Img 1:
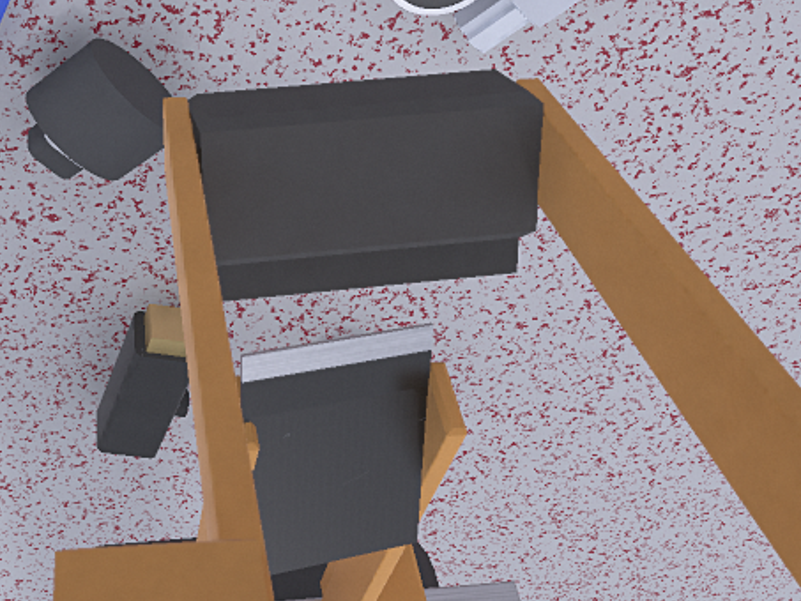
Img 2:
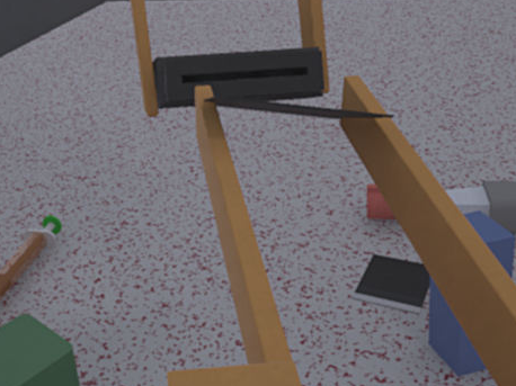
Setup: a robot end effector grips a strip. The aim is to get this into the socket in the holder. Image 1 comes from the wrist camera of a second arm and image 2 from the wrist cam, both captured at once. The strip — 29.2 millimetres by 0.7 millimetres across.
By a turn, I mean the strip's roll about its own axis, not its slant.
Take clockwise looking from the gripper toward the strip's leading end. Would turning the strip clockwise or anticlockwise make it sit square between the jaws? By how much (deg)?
anticlockwise, 10 degrees
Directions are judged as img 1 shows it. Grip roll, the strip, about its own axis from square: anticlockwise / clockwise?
anticlockwise
